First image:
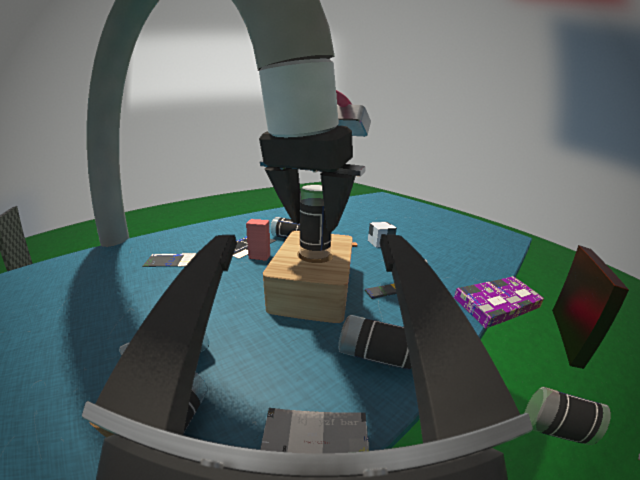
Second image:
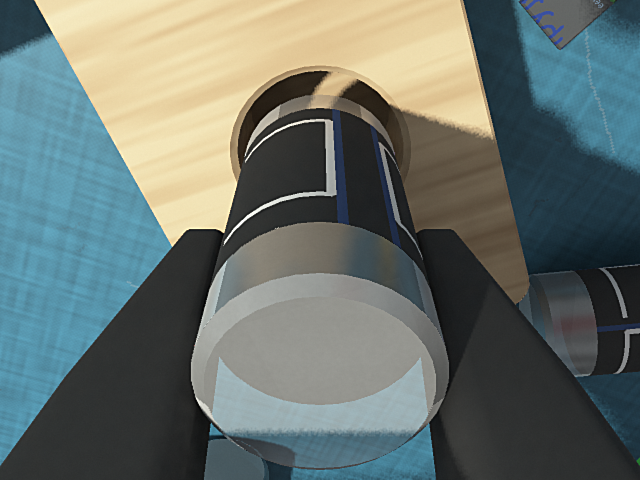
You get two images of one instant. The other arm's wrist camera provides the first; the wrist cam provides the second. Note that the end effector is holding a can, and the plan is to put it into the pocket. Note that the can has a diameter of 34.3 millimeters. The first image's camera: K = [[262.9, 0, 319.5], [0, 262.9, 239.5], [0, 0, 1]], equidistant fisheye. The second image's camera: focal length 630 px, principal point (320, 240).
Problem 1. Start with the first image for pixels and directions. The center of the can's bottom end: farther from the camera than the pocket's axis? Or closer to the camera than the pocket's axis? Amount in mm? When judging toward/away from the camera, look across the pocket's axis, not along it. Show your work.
The first image: leading end at (315, 253), pocket at (315, 254)
The second image: leading end at (320, 164), pocket at (320, 156)
Let g be the gap along the axis, d the offset away from the first image's camera, and s the offset to the right in the first image
s ≈ -0.7 mm
In the first image it looks 1.1 mm out along the axis: 0.9 g + 0.43 d = 1.1
In the second image it looks 1.9 mm out along the axis: 0.38 g - 0.81 d - 0.44 s = 1.9
Solving: g = 1.8 mm, d = -1.1 mm
Answer: closer, 1.1 mm

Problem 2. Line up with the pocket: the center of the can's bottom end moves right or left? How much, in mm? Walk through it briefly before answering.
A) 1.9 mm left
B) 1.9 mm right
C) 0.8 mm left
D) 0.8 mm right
Leading end at (315, 253), pocket at (315, 254)
Gap along the axis ≈ 1.7 mm
Pushed straight in, it lands at (315, 254)
Its miss has a component of 0.7 px left
Scale that way ≈ 0.9 px/mm
Offset = 0.7 / 0.9 = 0.8 mm
Answer: D
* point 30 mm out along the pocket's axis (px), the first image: (316, 229)
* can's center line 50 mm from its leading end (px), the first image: (316, 210)
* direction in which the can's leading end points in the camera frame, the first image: [-0.04, 0.92, 0.38]
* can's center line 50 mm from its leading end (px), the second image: (319, 288)
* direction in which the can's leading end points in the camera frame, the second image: [0.00, -0.51, 0.86]
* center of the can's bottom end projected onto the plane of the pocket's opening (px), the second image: (320, 161)
